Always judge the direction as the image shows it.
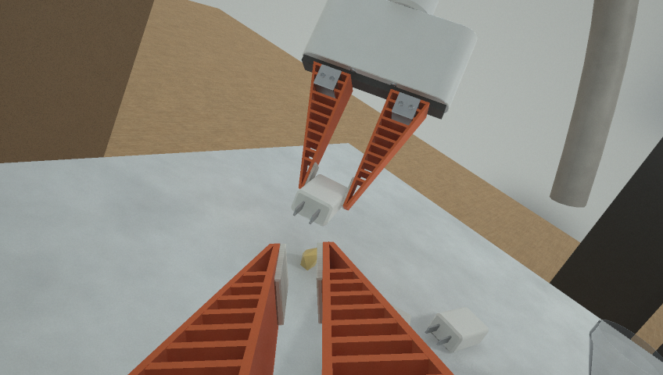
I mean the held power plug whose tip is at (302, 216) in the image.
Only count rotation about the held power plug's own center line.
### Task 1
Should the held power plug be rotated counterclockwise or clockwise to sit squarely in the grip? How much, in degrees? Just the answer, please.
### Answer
Counterclockwise, 5°
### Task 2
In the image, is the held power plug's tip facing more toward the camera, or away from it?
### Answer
Toward
